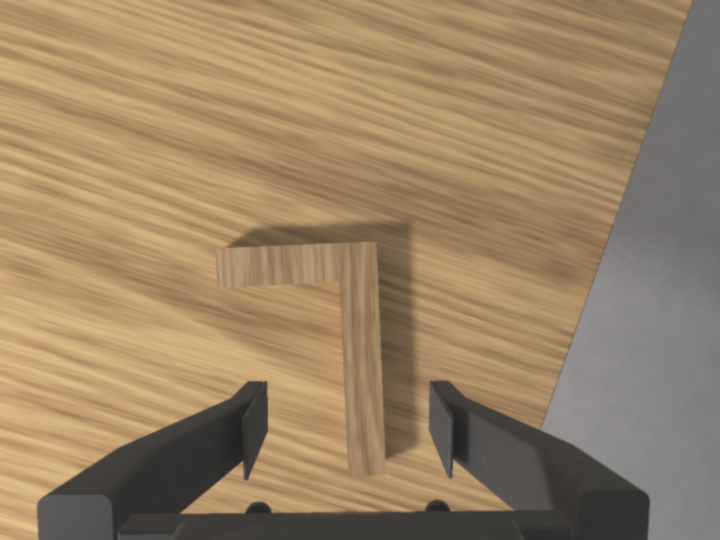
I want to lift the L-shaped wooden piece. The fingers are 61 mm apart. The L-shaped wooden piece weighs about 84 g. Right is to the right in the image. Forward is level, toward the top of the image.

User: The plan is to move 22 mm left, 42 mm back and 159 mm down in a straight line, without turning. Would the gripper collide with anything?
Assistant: Yes
